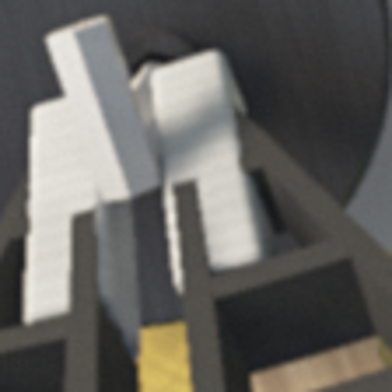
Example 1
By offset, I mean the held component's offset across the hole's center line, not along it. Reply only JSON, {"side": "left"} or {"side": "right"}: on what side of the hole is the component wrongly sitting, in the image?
{"side": "right"}

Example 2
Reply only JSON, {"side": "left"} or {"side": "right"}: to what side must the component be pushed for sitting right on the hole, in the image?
{"side": "left"}
